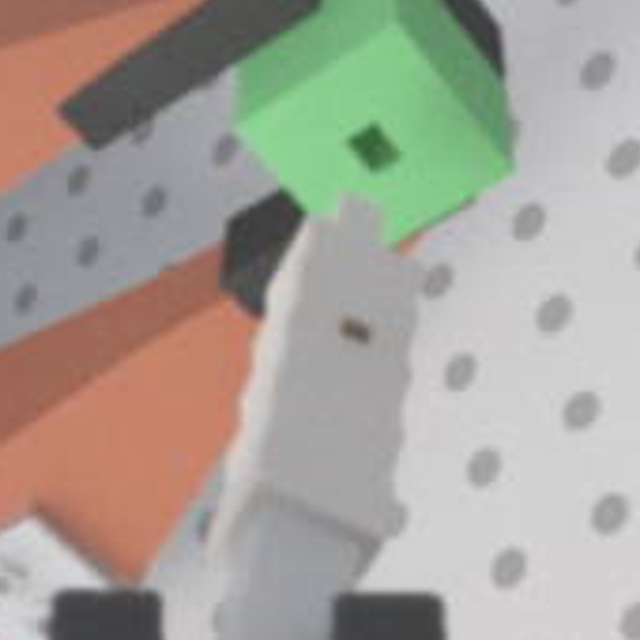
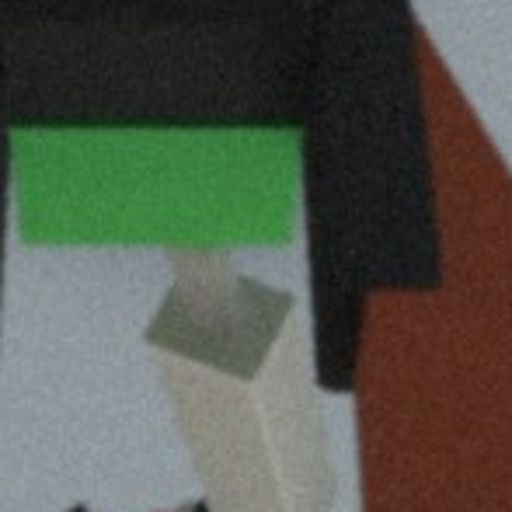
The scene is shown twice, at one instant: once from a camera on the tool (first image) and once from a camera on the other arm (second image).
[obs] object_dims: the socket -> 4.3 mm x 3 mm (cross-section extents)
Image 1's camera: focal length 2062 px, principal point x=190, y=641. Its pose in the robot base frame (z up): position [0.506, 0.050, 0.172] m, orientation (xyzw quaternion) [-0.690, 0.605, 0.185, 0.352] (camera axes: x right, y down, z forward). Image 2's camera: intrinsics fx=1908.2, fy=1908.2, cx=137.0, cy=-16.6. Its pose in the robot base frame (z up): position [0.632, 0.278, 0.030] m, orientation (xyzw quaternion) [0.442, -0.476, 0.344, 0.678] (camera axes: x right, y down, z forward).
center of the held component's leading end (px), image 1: x=358, y=210
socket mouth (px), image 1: x=375, y=150
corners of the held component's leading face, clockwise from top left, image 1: x=344, y=187, x=387, y=208, x=372, y=233, x=330, y=213
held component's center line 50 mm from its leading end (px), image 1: x=289, y=589
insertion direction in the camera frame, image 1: [0.05, -0.74, 0.67]
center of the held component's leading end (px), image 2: x=194, y=237
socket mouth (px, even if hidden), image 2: x=155, y=143
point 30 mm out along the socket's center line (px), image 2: x=155, y=366
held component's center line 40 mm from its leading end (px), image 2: x=268, y=477
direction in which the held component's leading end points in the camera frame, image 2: [-0.19, -0.63, -0.75]
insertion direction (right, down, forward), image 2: [-0.01, -0.66, -0.76]
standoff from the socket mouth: 11.9 mm
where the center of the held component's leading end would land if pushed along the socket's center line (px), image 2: x=197, y=140
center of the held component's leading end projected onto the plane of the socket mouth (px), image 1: x=358, y=125

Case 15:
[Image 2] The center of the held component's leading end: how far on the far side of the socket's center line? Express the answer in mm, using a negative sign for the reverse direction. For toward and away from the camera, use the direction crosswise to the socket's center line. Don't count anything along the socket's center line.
+0.3

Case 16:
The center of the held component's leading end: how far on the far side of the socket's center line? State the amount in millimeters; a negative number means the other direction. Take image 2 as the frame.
+0.3

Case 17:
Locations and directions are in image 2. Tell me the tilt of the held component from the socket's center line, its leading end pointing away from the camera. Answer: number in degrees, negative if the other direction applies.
-1

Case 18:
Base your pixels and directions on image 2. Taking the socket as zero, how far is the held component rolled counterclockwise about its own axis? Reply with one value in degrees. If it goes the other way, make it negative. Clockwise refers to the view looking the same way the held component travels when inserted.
+28

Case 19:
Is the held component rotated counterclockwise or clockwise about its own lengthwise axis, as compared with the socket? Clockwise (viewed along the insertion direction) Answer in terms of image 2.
counterclockwise

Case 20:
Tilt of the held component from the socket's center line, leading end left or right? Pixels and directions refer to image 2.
left

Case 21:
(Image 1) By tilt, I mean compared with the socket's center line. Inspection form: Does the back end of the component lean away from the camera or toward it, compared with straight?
The back end leans 9° toward the camera.

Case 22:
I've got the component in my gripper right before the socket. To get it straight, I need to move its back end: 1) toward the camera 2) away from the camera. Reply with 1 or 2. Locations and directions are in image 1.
2
